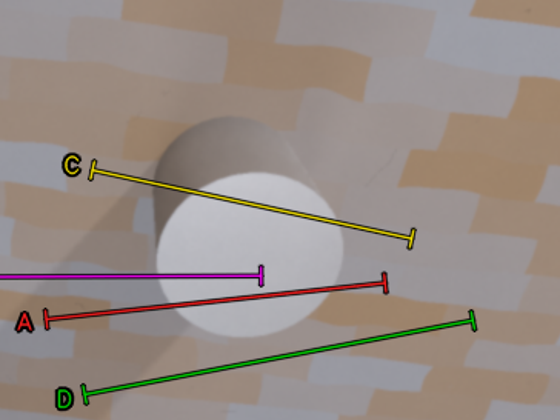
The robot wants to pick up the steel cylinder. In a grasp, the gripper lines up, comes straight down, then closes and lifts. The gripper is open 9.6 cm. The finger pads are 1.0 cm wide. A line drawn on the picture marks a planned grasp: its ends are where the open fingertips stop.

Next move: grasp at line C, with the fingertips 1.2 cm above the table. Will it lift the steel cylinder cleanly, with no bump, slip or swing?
Yes
